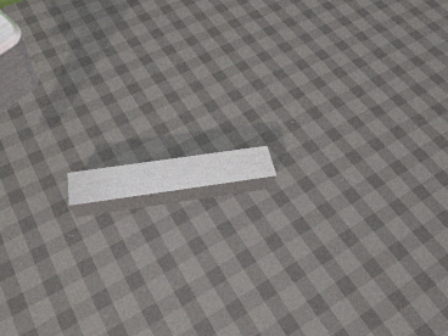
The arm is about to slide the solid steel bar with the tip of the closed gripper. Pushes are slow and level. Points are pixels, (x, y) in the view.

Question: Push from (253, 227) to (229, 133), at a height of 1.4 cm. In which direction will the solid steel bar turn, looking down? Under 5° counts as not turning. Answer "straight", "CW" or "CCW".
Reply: CCW
